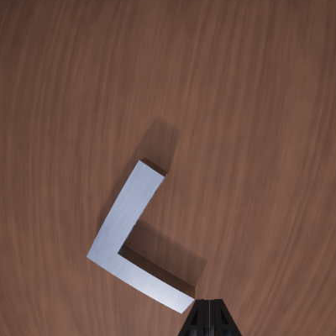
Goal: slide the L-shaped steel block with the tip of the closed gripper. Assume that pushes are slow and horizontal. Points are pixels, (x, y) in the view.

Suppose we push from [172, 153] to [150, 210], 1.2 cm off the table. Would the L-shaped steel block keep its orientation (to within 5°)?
Yes.
